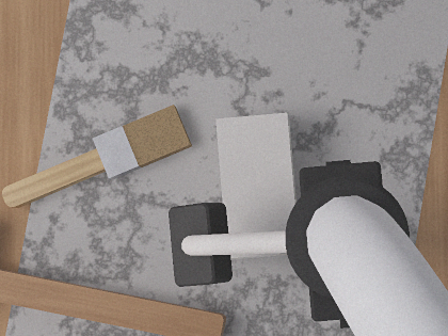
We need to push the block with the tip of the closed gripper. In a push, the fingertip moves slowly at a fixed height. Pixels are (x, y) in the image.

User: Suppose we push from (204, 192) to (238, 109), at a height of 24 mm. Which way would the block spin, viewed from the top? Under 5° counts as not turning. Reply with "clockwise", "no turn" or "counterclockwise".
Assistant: clockwise
